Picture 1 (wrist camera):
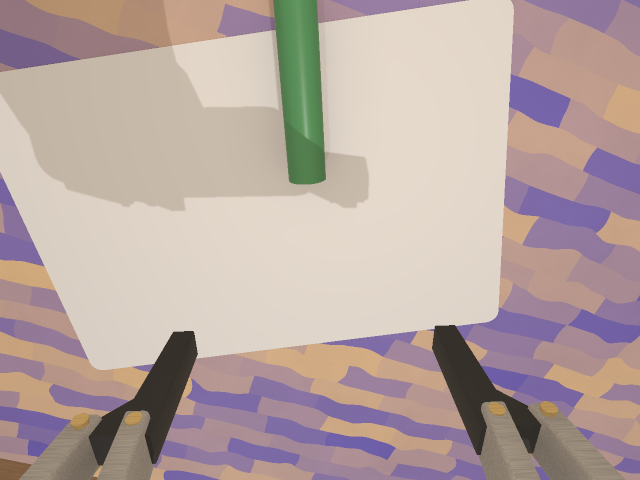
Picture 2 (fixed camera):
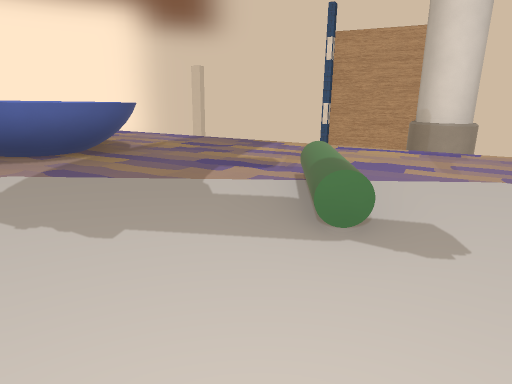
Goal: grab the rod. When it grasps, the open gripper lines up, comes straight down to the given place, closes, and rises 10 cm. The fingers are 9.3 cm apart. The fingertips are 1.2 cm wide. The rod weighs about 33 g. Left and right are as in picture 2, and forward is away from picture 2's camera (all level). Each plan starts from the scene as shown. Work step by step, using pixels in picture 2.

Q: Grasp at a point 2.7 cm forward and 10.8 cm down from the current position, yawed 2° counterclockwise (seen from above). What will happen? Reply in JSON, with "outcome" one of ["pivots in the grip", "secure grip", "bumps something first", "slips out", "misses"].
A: Open fingertips: [213, 207] and [489, 217]
Their height above the table: 0.9 cm
Way in: clear.
Between the pads: nothing. They close 0.3 cm to the side of it.
Answer: {"outcome": "misses"}

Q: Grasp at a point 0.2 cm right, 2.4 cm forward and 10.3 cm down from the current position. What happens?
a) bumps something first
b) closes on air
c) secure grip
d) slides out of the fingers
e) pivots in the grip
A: Open fingertips: [216, 194] and [504, 206]
Their height above the table: 1.4 cm
Way in: clear.
Between the pads: nothing. They close 0.5 cm to the side of it.
Answer: b
